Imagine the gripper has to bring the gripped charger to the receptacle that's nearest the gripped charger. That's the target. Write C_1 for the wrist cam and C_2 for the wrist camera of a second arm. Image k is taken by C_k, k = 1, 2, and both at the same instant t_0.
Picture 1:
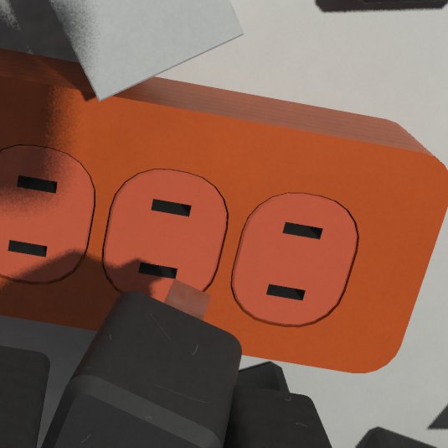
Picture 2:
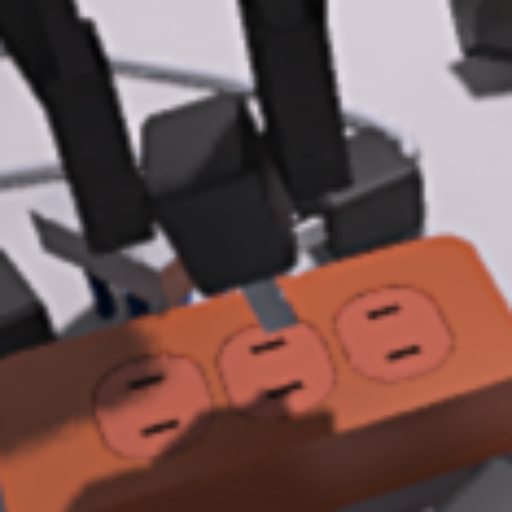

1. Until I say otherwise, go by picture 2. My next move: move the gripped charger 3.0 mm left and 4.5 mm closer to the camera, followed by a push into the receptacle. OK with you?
Not yet. That move goes the wrong way. Tilt the gripped charger's rear end 12° right, pivoting on its tip. Roll it 10° counterclockwise, as seen from its rear end. Shift the gripped charger 3.0 mm left and 4.5 mm farther from the camera. Then slide it straight in.
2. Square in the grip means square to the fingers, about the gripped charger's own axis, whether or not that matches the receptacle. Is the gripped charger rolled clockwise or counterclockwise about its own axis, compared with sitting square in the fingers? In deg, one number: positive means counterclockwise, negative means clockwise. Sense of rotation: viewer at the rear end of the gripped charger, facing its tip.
-10
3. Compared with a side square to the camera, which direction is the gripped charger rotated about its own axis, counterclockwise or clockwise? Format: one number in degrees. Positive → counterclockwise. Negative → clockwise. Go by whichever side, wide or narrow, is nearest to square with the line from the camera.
-15
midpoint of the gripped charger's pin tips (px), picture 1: [176, 322]
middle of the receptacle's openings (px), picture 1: [164, 239]
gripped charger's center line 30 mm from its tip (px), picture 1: [134, 429]
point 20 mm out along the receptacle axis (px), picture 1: [167, 289]
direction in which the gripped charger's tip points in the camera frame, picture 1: [0.22, -0.31, 0.93]
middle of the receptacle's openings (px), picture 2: [276, 367]
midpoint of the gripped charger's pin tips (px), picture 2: [279, 303]
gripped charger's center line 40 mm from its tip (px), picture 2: [195, 148]
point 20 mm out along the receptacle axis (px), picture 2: [261, 295]
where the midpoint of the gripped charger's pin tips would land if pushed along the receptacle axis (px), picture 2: [295, 380]
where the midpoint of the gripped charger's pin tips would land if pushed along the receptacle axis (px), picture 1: [172, 265]
